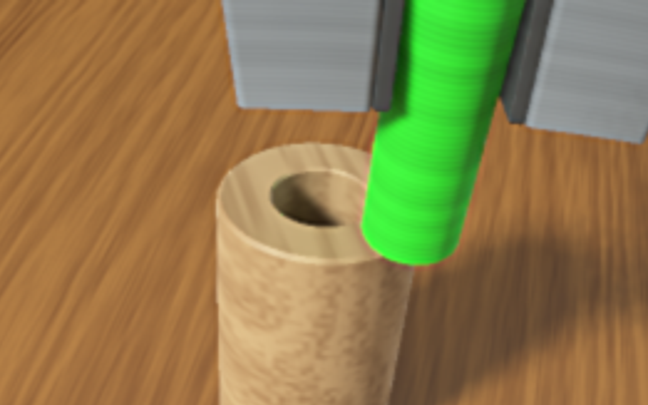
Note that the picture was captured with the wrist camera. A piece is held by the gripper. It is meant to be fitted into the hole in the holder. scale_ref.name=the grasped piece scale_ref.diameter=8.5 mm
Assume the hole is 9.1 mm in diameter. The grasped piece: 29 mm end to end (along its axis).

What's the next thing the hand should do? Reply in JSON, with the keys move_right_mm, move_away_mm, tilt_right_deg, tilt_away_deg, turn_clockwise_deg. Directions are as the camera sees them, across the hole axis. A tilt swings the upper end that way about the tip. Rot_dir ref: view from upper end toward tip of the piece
{"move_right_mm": -8.2, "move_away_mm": 6.5, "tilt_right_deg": -1, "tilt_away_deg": 6, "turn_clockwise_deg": 0}
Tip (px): (410, 230)
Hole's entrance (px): (321, 196)
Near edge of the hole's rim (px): (316, 225)
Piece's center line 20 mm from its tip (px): (450, 46)
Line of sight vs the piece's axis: 46°
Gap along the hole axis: 2.4 mm
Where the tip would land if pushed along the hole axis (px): (407, 250)
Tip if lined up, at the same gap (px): (323, 176)
